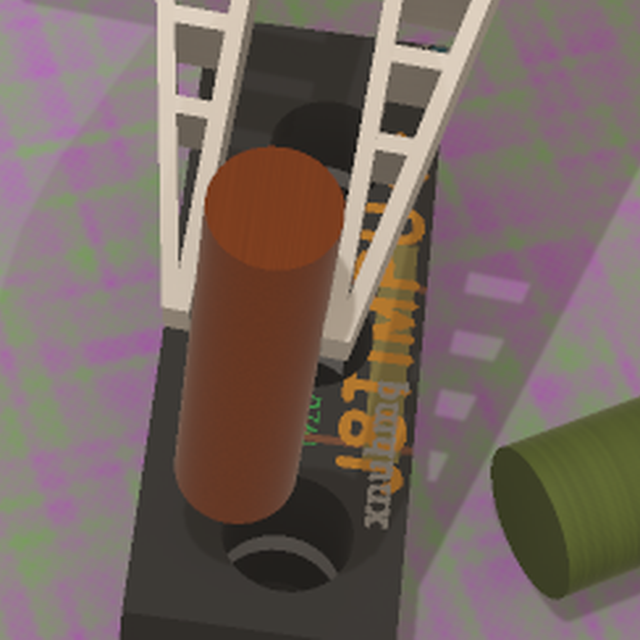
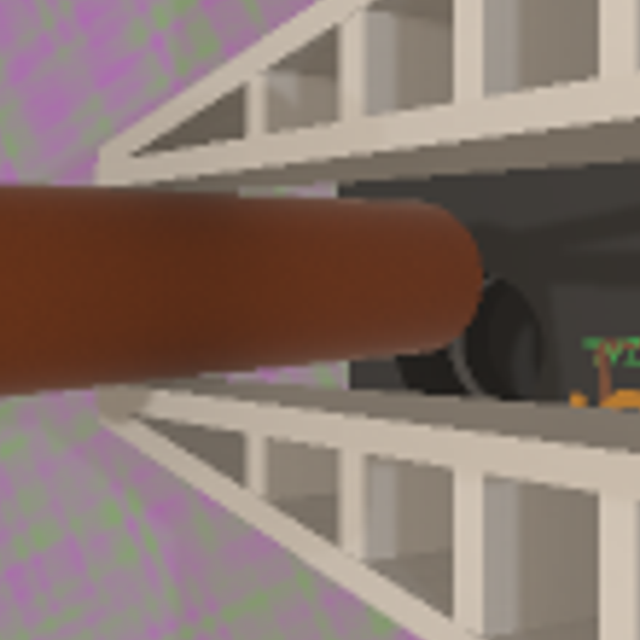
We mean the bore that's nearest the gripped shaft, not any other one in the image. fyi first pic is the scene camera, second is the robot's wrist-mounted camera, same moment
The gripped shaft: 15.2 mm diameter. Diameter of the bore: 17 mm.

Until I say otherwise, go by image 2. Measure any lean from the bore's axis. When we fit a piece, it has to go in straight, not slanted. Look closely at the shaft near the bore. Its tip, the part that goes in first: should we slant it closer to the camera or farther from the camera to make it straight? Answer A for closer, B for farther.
B

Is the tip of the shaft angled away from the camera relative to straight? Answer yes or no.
no

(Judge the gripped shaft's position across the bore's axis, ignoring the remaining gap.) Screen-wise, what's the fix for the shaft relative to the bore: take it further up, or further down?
Take it further down on the screen.

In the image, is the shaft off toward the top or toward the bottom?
Top
